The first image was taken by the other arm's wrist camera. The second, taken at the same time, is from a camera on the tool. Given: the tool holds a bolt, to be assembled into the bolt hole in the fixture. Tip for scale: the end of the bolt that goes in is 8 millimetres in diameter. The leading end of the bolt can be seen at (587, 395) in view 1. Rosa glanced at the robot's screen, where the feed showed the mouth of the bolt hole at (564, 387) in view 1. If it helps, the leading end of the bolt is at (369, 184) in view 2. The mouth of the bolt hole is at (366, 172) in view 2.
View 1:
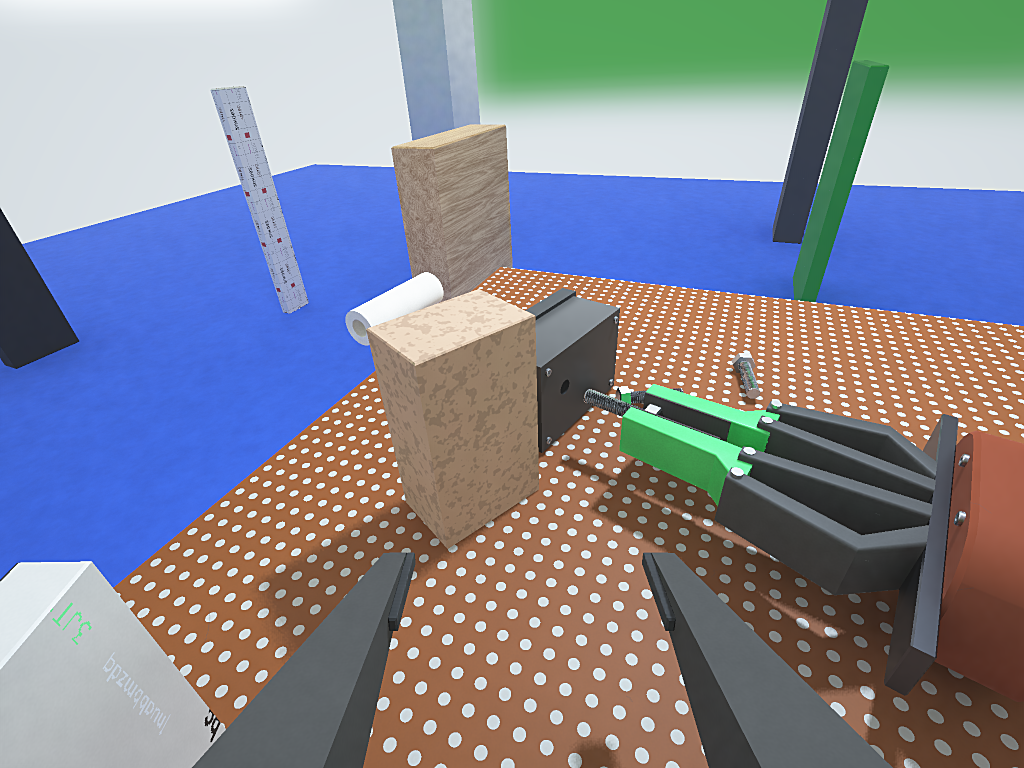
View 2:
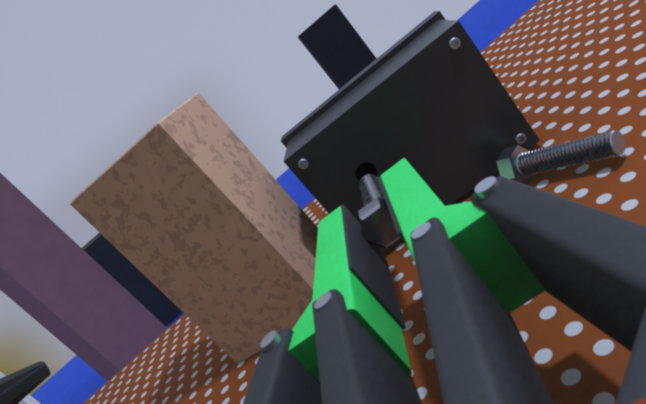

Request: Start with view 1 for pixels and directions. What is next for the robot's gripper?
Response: It's lined up and straight, so push it straight in.
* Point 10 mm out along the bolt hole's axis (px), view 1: (580, 393)
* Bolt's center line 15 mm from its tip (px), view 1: (612, 405)
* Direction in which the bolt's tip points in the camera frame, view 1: [-0.78, -0.31, 0.54]
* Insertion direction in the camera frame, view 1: [-0.79, -0.31, 0.53]
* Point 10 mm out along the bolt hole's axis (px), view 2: (368, 180)
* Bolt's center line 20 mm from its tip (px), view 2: (375, 203)
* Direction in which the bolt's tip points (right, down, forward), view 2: [0.00, -0.35, 0.94]
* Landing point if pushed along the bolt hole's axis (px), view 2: (366, 172)
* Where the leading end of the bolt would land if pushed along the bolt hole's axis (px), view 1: (564, 387)
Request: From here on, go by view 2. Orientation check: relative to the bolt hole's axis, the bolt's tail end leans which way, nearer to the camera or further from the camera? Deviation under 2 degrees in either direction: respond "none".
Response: none
